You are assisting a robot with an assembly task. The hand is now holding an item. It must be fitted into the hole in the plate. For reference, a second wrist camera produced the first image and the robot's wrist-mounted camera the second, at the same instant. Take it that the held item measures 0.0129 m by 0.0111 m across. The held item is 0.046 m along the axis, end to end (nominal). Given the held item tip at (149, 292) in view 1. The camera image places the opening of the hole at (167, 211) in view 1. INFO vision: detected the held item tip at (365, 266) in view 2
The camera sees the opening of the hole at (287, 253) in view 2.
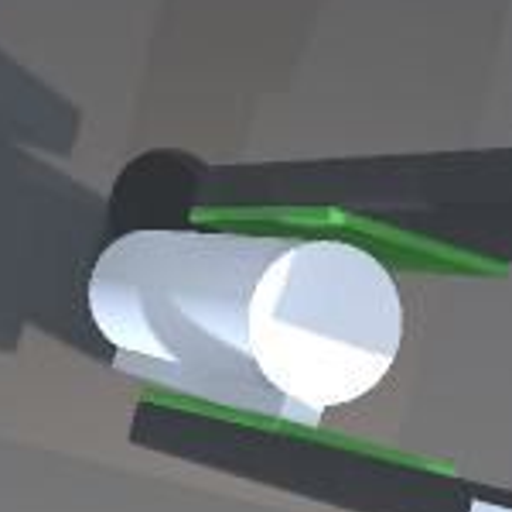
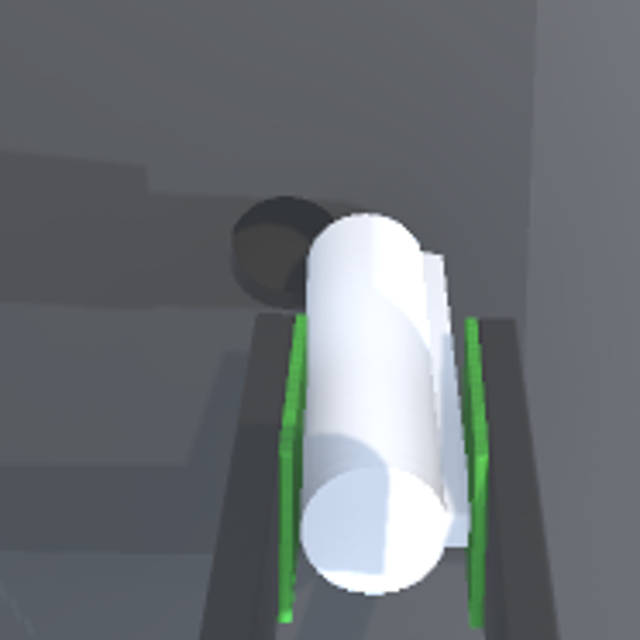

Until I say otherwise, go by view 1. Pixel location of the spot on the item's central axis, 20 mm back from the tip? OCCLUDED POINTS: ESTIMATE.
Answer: (214, 303)
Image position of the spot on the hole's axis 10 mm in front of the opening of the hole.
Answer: (211, 212)
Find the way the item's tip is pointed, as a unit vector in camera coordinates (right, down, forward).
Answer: [-0.30, -0.01, 0.95]
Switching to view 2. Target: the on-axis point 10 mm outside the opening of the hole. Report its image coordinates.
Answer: (281, 287)
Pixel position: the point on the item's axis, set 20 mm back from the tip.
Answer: (368, 365)
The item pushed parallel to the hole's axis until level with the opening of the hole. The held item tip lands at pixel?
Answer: (365, 259)
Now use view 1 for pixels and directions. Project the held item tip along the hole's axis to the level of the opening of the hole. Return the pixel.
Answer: (140, 291)
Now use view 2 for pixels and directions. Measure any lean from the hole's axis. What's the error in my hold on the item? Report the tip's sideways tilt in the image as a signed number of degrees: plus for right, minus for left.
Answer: -2.5°
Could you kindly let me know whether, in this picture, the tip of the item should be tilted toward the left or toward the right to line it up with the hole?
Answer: The tip should be tilted toward the right.
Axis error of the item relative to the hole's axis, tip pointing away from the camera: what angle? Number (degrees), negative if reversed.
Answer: -6.4
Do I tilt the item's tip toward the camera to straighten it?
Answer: No.
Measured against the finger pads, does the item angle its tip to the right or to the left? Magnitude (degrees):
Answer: 1.9 deg left
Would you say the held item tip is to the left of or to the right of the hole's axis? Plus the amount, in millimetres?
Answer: 7.6 mm right
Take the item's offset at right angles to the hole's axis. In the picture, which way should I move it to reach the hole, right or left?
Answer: left
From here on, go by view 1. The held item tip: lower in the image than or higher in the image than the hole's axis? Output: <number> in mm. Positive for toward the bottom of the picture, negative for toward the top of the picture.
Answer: 7.3
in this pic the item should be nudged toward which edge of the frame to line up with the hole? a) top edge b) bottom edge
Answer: a
